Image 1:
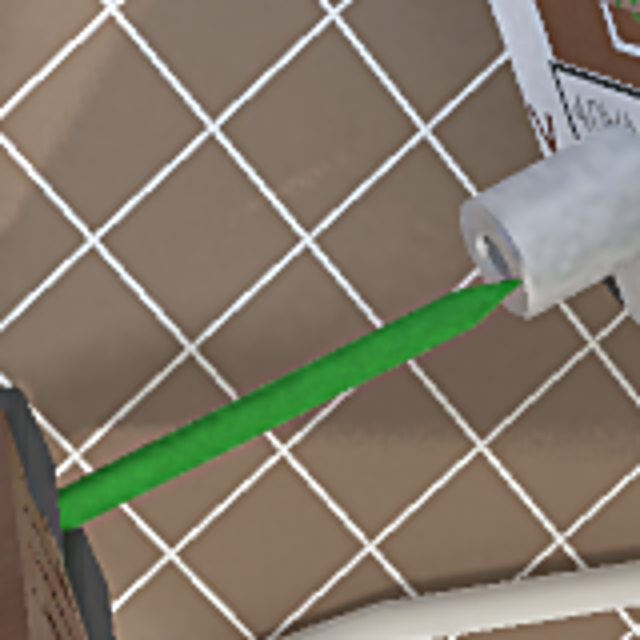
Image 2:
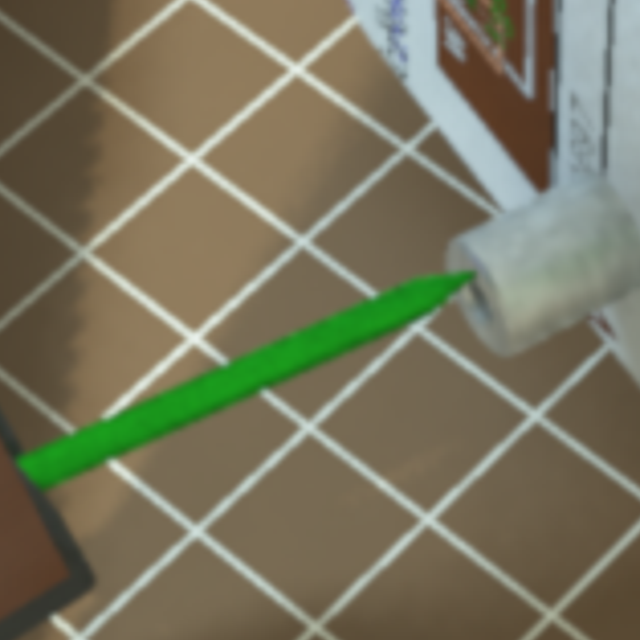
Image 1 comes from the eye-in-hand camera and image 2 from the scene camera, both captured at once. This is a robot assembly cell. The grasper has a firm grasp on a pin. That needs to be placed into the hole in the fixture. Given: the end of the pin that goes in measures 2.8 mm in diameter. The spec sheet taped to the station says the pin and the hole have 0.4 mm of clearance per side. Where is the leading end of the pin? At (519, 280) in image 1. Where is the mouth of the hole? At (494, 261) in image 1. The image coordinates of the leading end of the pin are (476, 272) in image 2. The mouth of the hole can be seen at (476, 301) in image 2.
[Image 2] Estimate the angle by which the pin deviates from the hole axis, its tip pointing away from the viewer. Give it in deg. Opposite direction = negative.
0

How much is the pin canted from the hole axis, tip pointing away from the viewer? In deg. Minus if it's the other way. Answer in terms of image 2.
0

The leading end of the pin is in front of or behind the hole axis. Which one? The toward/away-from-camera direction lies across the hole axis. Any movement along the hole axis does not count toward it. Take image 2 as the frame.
in front

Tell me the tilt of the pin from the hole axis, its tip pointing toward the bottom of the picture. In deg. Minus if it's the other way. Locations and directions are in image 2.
+3
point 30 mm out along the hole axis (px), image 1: (103, 473)
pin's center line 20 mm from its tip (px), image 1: (251, 415)
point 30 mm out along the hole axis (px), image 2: (96, 499)
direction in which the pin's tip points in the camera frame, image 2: [0.87, -0.41, 0.26]
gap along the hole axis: 0 mm
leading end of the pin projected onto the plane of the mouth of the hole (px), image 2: (478, 271)
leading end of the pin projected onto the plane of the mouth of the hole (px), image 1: (521, 279)
